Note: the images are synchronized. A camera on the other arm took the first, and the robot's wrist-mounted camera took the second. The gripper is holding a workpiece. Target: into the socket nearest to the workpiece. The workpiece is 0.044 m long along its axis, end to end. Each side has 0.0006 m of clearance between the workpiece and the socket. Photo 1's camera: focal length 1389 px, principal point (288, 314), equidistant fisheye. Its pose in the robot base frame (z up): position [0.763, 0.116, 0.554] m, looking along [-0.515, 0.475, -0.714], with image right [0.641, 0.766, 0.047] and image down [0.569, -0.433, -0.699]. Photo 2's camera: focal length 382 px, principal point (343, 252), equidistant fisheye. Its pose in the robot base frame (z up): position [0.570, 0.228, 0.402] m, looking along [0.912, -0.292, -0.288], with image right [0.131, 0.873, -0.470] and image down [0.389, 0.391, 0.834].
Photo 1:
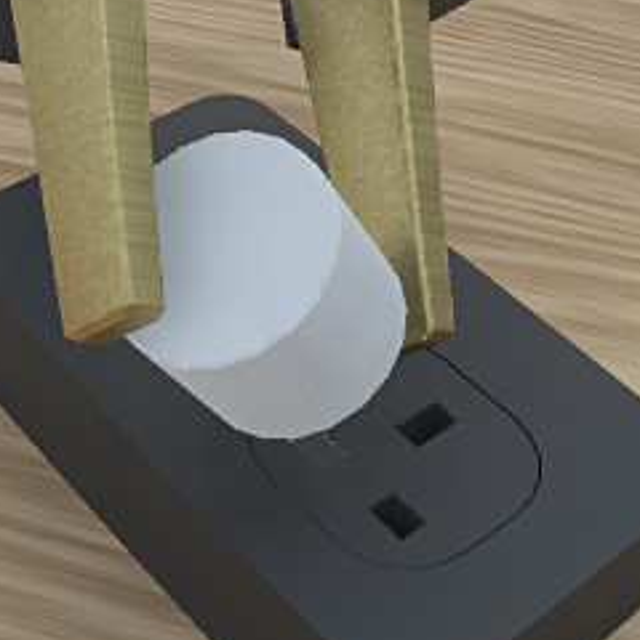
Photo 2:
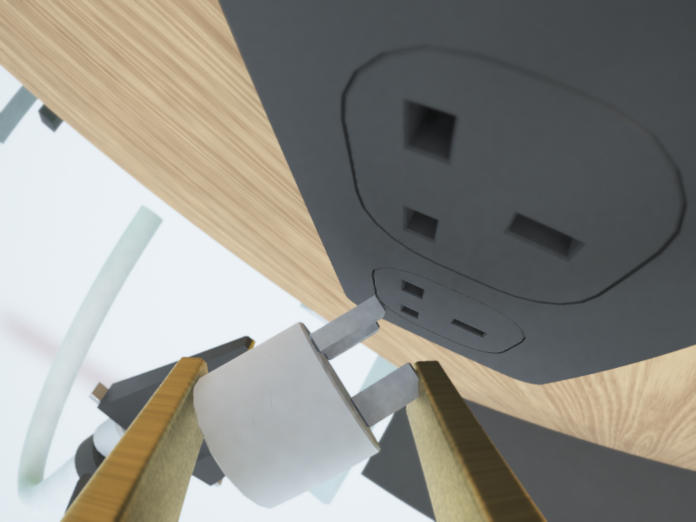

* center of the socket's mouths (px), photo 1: (394, 445)
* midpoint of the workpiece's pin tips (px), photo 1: (330, 366)
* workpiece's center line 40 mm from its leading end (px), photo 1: (226, 256)
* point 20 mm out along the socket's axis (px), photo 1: (407, 364)
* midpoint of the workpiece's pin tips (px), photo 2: (400, 349)
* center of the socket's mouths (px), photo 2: (443, 316)
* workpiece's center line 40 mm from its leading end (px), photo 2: (251, 435)
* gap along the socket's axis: 14.0 mm
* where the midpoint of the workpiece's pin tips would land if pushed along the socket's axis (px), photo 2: (426, 296)
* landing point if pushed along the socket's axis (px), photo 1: (325, 422)
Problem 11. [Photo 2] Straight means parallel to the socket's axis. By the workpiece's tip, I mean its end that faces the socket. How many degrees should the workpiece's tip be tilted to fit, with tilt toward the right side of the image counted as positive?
-31°
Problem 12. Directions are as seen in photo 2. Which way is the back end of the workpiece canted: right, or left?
It's canted left.
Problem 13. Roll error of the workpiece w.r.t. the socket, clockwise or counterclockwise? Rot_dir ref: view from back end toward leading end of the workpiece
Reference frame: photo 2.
clockwise
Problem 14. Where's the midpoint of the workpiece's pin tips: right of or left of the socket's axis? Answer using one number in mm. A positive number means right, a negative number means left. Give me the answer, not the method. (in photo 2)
-6.1
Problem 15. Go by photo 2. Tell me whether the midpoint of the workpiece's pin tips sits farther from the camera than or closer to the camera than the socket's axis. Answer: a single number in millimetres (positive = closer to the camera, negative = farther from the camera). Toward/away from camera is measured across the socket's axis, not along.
+10.6
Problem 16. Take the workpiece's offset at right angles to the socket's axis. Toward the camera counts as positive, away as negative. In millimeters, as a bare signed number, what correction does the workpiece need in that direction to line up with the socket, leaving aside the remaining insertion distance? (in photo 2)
-10.6
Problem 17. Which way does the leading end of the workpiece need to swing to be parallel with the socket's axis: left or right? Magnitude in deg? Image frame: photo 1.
left, 22°
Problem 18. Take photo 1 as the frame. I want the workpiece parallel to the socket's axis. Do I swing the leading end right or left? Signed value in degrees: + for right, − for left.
-22
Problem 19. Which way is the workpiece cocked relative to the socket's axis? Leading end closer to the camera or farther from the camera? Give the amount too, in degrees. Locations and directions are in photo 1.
farther, 22°
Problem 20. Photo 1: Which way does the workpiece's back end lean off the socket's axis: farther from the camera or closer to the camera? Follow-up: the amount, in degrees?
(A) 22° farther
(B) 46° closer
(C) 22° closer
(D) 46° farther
C
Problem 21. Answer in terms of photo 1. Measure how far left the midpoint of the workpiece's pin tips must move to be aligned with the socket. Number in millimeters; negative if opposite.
-11.9
